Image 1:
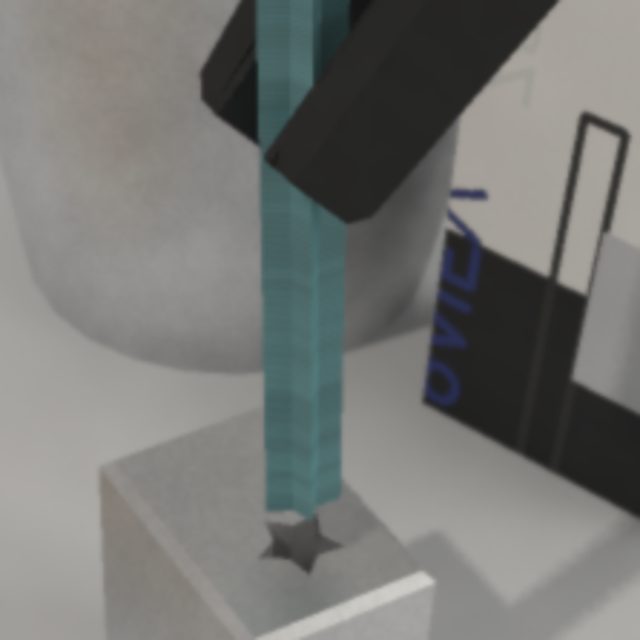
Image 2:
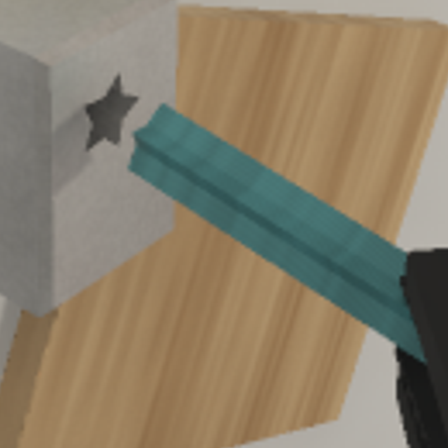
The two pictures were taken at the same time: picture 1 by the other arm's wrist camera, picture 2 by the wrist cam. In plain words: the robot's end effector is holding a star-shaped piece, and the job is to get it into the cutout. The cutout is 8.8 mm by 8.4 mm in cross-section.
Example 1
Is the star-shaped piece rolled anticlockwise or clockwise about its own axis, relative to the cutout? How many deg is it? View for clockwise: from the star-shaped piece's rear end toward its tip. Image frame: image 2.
2 degrees anticlockwise

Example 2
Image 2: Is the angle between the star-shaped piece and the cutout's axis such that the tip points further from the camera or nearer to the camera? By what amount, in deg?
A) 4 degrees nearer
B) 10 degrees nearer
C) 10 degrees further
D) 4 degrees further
A

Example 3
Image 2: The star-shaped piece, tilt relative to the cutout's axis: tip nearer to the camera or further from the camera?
nearer

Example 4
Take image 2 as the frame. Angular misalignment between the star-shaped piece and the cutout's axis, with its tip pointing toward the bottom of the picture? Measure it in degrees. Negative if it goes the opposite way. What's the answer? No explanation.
-6

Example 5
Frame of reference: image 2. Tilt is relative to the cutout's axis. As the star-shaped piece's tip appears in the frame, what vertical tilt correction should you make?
Tip tilted down
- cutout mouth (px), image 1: (298, 542)
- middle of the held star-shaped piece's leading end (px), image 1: (300, 500)
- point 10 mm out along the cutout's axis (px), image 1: (304, 461)
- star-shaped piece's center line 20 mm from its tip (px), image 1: (299, 307)
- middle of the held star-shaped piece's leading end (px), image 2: (149, 136)
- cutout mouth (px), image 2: (109, 114)
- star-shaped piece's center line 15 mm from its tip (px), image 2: (270, 213)
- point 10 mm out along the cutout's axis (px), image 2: (188, 152)
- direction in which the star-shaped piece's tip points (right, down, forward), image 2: [-0.68, -0.42, 0.60]
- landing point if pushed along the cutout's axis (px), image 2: (109, 117)
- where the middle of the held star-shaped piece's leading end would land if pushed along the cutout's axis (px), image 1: (297, 540)

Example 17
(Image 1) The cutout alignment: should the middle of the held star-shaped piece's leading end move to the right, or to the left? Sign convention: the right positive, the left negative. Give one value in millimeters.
0.2

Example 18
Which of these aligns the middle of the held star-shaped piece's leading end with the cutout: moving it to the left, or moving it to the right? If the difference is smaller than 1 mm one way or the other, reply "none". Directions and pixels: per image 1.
none
